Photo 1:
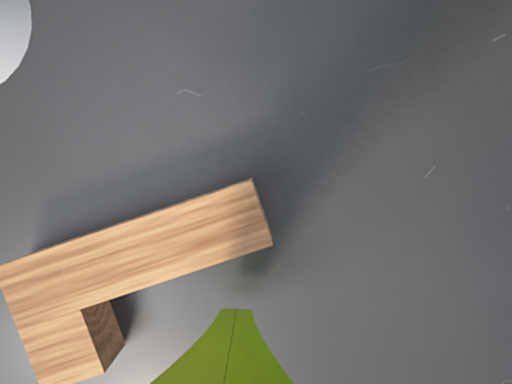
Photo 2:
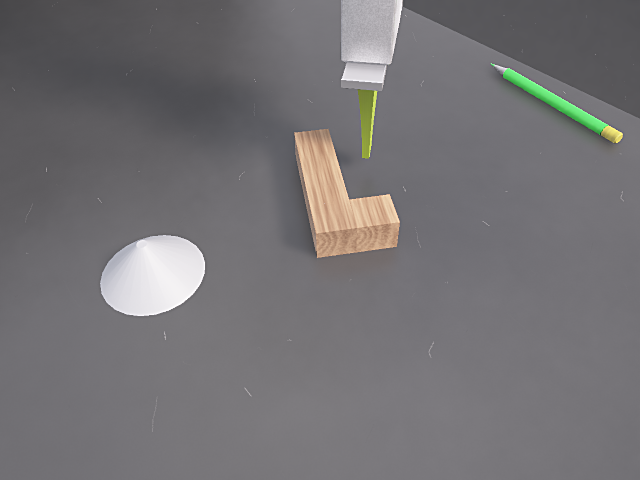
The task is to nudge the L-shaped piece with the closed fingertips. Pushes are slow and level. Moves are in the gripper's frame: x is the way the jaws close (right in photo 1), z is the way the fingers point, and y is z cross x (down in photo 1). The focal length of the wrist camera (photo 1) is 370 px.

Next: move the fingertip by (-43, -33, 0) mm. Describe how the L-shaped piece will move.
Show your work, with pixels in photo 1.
The push goes from (236, 313) to (131, 232).
In photo 1, it goes mostly left.
The center of mass is at (127, 268).
The push's line passes above the center of mass.
Pushing left, above the center of mass, turns it counterclockwise.
Answer: It slides, and turns counterclockwise by about 30° (seen from above).

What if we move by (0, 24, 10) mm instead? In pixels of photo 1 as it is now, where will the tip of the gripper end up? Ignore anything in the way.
(236, 356)
